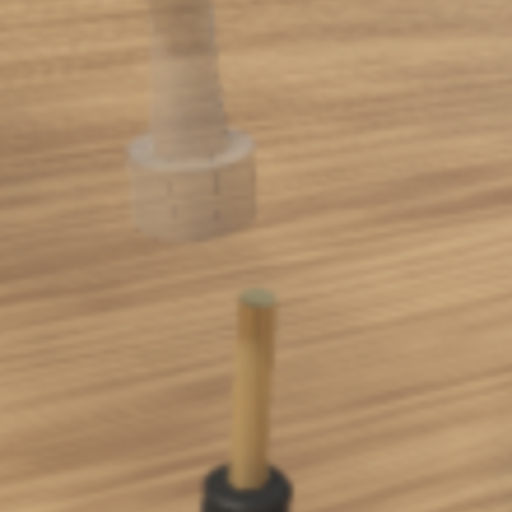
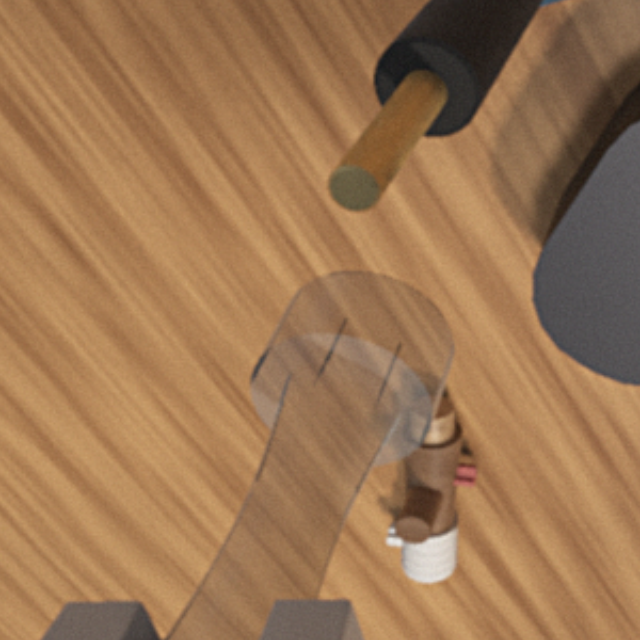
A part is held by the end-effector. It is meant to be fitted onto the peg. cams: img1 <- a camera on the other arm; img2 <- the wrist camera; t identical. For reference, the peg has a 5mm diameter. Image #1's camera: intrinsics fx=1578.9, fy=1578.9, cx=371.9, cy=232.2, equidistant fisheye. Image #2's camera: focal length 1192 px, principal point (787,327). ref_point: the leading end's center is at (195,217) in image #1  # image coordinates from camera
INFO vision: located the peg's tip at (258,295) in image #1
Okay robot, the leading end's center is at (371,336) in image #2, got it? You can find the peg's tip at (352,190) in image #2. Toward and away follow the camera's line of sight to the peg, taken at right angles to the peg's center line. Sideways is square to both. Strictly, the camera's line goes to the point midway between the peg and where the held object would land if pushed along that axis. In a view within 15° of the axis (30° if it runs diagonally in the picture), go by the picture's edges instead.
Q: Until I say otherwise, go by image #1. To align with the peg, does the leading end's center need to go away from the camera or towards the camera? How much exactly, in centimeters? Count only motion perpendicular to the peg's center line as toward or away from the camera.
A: 0.48 cm away
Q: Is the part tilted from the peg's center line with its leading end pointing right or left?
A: right
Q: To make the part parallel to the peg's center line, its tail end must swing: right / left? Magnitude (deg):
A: 6° right
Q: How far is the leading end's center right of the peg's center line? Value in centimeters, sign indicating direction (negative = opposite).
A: -0.82
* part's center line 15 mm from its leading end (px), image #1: (187,99)
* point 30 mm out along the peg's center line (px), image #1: (272,69)
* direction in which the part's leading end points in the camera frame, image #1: [0.02, 0.91, 0.42]
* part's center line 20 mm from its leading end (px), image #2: (302,495)
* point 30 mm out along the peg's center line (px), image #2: (229,360)
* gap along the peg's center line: 1.24 cm
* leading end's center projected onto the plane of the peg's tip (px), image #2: (407,271)
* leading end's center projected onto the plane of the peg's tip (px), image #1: (191,309)
